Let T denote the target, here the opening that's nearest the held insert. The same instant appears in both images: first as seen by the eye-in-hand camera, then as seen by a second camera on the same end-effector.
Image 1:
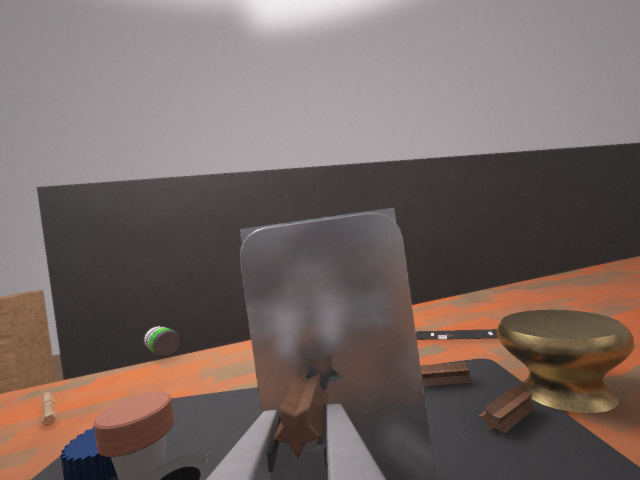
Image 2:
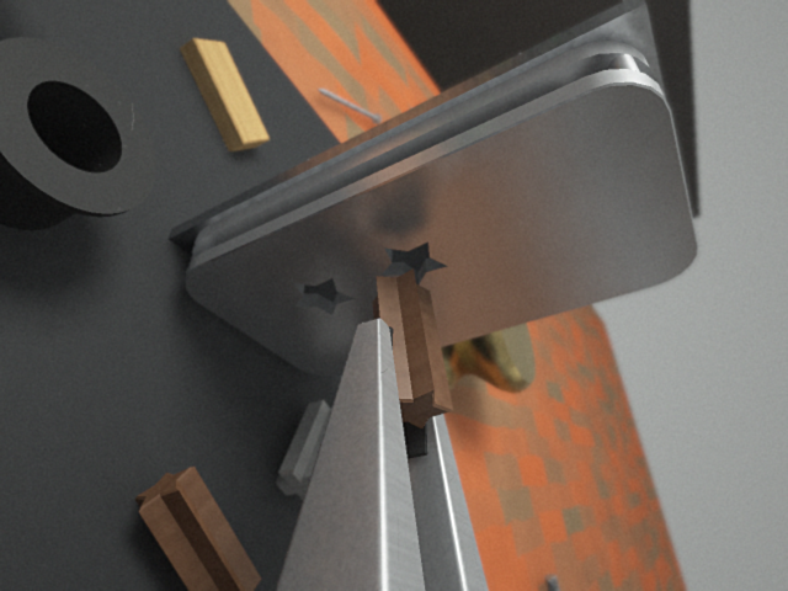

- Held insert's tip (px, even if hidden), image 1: (310, 389)
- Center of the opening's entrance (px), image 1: (321, 373)
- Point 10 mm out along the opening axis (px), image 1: (321, 384)
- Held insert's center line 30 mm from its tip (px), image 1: (298, 423)
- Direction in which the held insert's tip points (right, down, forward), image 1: [0.09, 0.14, 0.99]
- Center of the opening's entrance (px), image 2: (411, 264)
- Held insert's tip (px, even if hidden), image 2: (399, 288)
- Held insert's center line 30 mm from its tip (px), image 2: (413, 391)
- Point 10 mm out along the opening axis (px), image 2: (412, 294)
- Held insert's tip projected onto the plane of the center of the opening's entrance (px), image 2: (398, 255)
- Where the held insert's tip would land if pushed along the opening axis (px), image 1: (310, 378)

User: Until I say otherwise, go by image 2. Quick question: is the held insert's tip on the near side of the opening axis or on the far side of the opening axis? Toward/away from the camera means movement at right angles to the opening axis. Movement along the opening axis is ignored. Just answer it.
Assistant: Near side

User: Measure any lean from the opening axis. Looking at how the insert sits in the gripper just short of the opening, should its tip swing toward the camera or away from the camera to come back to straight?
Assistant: Its tip should swing 7° toward the camera.

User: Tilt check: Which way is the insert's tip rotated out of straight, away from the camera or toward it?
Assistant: The tip is rotated 7° away from the camera.

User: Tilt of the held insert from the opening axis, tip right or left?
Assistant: Left

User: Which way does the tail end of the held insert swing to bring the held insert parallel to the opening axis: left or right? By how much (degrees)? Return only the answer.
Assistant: Left, 6 degrees
